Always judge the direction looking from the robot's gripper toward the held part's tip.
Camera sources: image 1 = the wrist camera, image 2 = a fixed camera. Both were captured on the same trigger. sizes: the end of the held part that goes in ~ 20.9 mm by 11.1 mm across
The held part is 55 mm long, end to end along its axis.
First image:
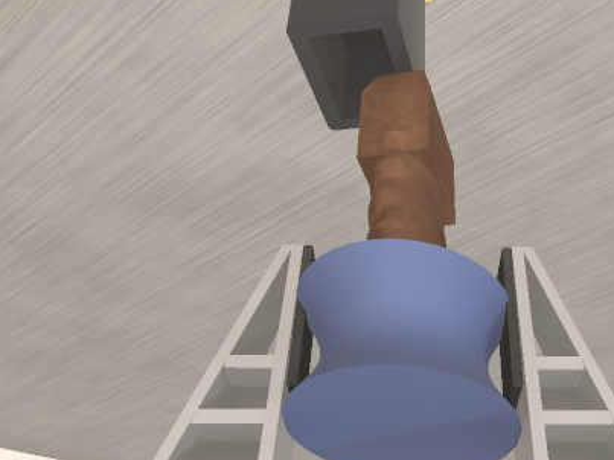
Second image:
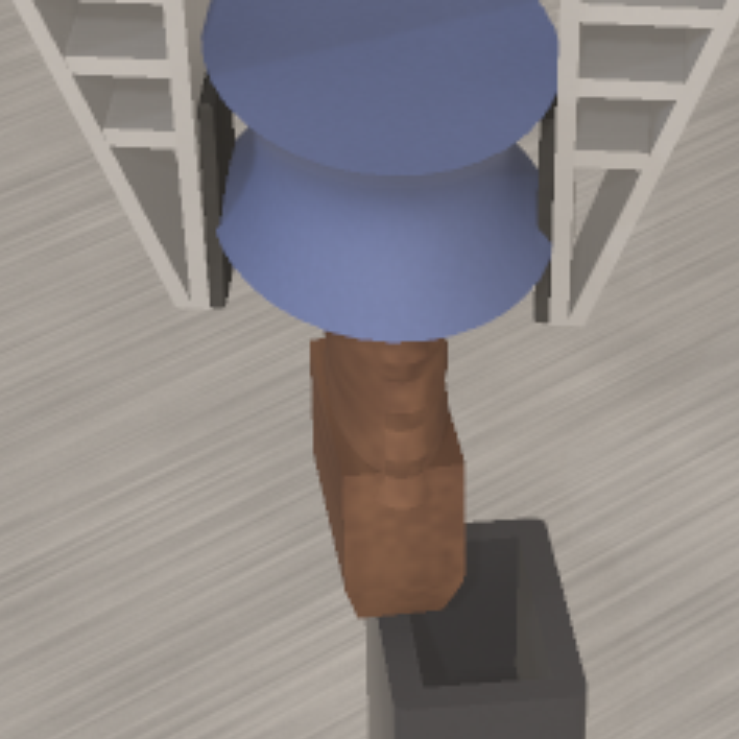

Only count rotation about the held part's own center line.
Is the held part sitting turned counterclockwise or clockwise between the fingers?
counterclockwise
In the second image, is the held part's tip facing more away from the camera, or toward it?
away
